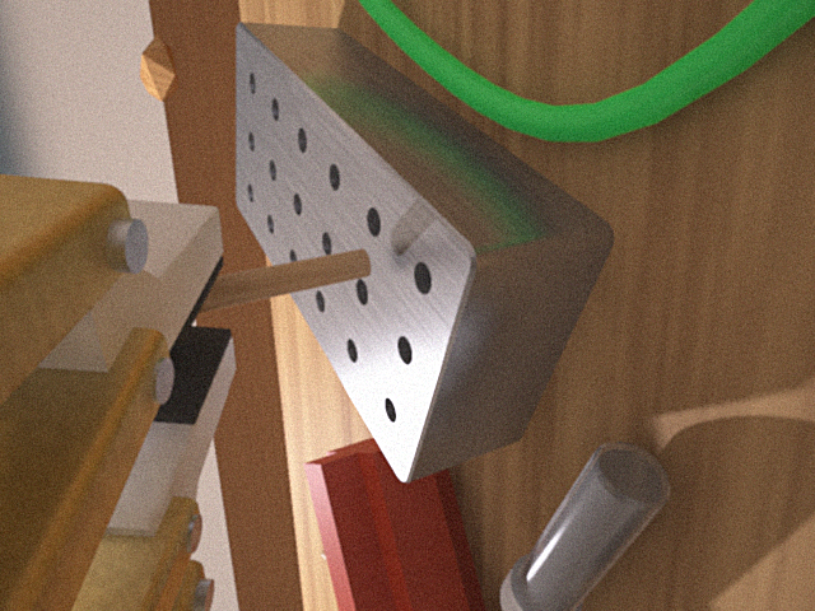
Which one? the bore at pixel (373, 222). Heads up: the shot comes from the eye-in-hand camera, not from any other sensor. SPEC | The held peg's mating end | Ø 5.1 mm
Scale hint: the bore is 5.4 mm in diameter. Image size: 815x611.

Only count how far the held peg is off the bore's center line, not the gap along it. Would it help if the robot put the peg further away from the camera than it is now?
Yes
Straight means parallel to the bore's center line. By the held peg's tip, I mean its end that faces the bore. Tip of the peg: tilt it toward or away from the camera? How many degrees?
Away, 2.0°
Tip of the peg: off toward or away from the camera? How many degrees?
Toward, 2.0°
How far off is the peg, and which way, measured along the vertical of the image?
6.9 mm toward the bottom
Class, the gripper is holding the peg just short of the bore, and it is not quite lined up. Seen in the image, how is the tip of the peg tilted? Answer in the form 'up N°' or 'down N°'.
up 2.6°
